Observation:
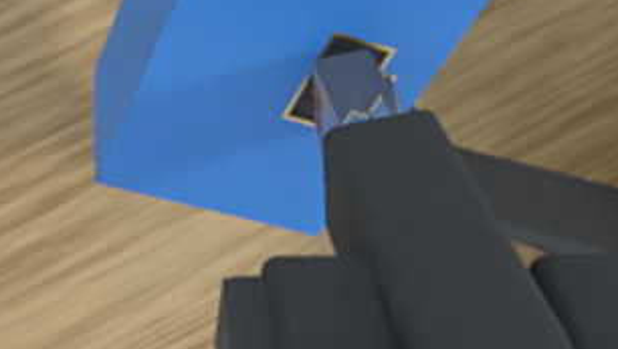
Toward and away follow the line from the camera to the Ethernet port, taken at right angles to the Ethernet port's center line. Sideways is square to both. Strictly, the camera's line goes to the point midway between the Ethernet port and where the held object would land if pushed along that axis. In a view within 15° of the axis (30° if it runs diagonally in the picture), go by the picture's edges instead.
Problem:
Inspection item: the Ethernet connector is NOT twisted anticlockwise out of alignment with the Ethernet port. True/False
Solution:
False

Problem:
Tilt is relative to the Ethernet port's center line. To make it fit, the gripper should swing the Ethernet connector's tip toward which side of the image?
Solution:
Right

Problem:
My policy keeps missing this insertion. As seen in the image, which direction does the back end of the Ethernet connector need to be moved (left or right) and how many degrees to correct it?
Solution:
Left, 4 degrees

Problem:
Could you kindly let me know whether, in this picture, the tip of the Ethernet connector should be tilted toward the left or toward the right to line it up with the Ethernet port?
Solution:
The tip should be tilted toward the right.

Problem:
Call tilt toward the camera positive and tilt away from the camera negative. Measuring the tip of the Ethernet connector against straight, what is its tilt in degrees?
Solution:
-2°

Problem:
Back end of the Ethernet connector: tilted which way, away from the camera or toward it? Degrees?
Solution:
Toward the camera, 2°

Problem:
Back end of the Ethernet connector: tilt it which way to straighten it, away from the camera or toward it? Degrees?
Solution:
Away from the camera, 2°
